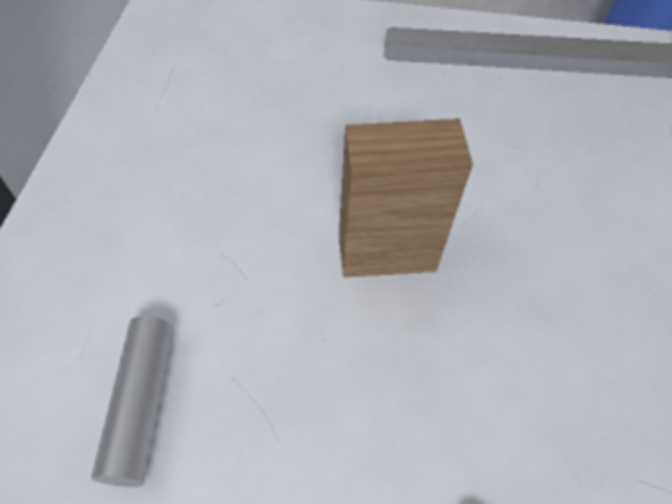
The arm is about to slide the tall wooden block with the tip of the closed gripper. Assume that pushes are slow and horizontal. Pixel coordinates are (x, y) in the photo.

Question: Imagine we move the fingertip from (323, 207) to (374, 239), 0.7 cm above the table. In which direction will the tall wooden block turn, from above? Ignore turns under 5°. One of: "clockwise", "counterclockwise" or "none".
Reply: counterclockwise
